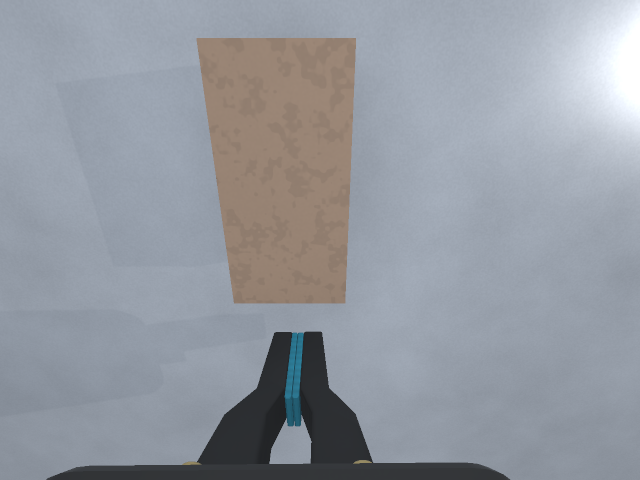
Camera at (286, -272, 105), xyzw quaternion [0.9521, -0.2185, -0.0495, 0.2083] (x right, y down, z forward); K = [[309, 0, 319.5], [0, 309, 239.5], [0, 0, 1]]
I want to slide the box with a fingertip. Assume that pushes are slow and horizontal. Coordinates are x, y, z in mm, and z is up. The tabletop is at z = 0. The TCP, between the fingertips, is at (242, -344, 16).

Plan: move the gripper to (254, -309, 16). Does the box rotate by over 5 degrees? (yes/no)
no

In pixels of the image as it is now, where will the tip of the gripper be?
(283, 258)
